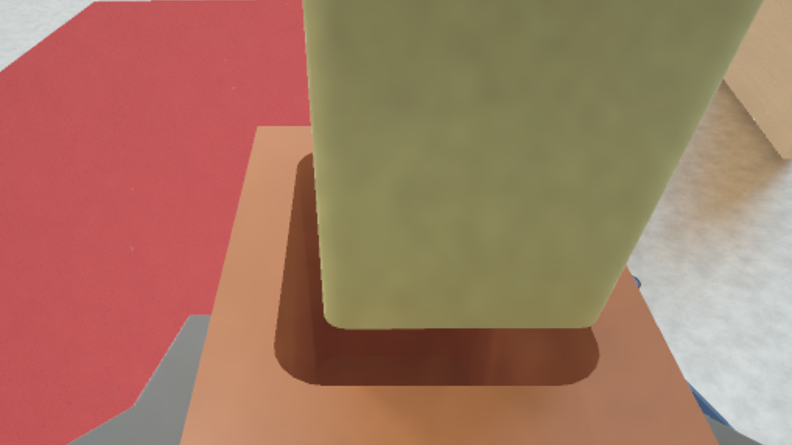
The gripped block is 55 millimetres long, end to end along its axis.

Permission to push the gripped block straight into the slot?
Yes. It's lined up and straight, so guide it straight in.
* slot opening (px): (421, 240)
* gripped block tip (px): (440, 218)
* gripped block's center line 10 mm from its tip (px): (464, 54)
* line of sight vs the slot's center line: 55°
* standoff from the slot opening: 1.9 mm
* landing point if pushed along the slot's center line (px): (436, 240)
